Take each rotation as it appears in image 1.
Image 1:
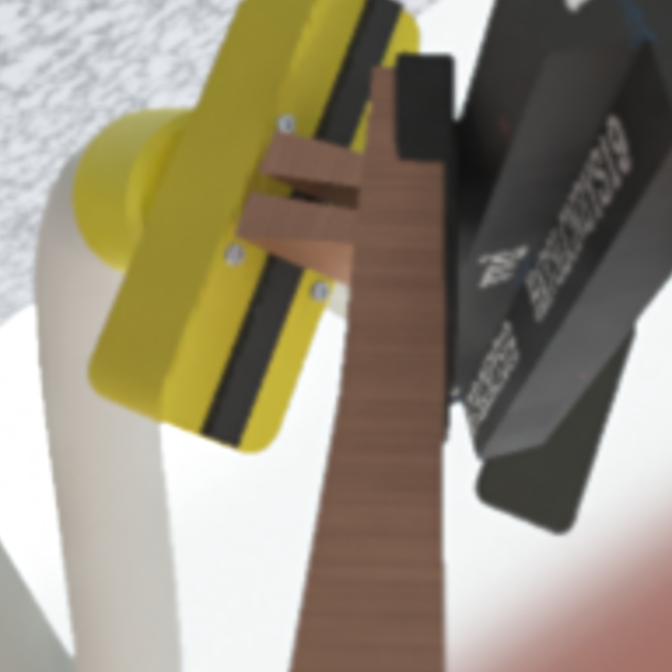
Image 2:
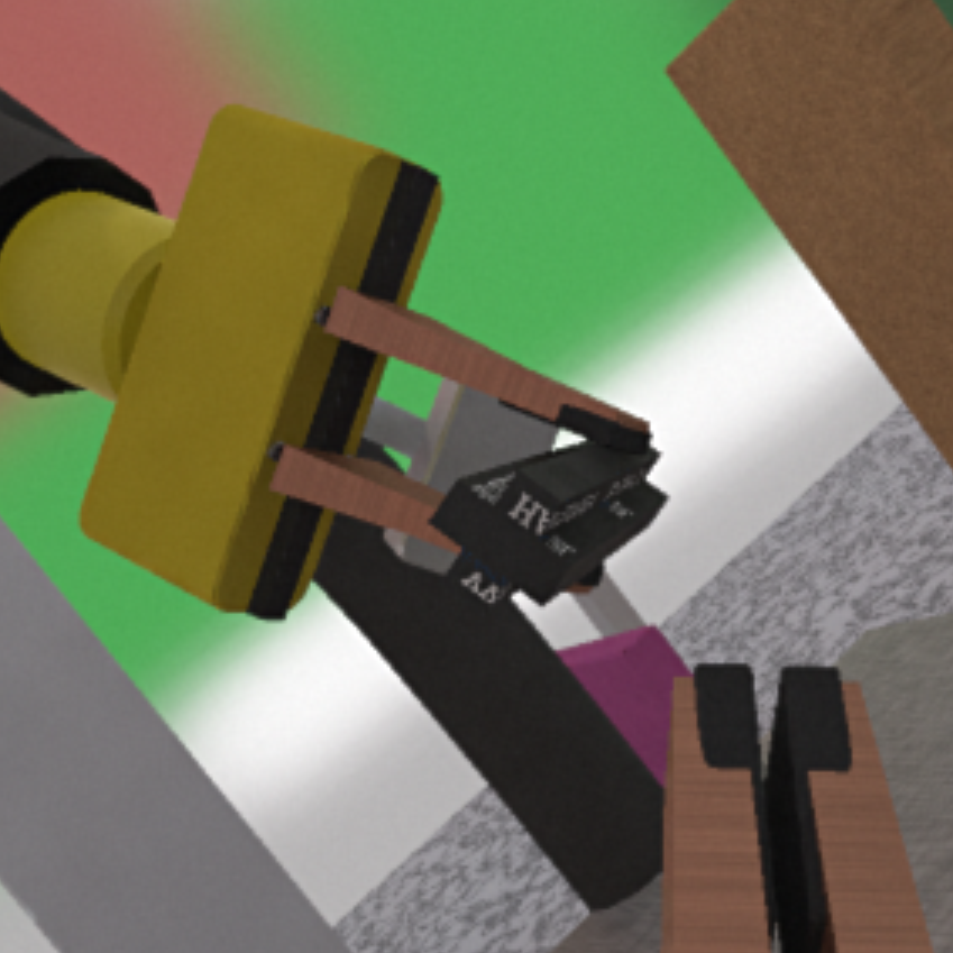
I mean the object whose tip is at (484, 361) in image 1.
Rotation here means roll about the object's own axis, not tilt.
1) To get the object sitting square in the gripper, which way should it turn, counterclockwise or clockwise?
clockwise

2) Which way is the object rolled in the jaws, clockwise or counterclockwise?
counterclockwise
